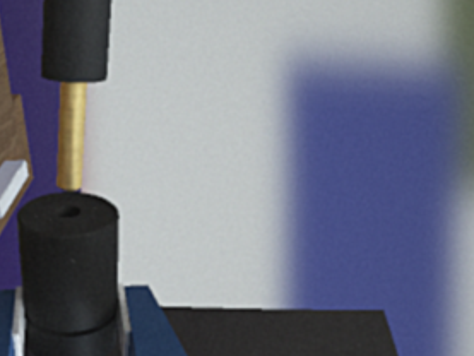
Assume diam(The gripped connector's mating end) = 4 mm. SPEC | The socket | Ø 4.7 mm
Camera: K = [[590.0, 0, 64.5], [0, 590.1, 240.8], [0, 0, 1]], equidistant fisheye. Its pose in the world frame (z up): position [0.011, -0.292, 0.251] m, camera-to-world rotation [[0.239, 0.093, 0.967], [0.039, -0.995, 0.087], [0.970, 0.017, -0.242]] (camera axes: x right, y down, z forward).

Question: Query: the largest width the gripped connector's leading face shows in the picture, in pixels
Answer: 17 px
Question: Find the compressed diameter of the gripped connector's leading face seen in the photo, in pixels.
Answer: 6 px
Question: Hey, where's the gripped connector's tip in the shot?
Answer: (68, 188)
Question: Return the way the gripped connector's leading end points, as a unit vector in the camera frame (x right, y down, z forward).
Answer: [-0.04, 0.89, 0.45]
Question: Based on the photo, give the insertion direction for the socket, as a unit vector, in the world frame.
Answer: [0.56, -0.83, -0.08]
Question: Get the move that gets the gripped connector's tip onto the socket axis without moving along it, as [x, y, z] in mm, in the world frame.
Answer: [3.8, 2.7, -1.4]
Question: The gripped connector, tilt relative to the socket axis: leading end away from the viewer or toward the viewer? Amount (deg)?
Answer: toward, 2.3°
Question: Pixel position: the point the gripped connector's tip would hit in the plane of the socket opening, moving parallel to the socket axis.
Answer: (69, 224)
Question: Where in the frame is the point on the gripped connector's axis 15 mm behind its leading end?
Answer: (73, 96)
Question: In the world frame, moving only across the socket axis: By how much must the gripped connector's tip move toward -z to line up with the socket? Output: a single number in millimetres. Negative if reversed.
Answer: 1.4
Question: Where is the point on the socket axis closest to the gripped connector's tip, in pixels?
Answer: (66, 176)
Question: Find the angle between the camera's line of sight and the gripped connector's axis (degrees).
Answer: 68.6°
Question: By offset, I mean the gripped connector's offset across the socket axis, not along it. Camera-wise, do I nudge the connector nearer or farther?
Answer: farther
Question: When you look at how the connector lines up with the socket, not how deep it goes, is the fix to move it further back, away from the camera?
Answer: Yes
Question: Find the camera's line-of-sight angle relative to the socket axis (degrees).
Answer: 64.0°
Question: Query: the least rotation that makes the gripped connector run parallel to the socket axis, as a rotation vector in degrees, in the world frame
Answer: [-3, -2, 3]
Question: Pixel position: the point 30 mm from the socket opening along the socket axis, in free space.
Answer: (63, 36)
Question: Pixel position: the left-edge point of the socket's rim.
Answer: (54, 212)
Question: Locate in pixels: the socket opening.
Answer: (67, 211)
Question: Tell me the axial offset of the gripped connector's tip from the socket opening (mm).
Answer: 6.5 mm
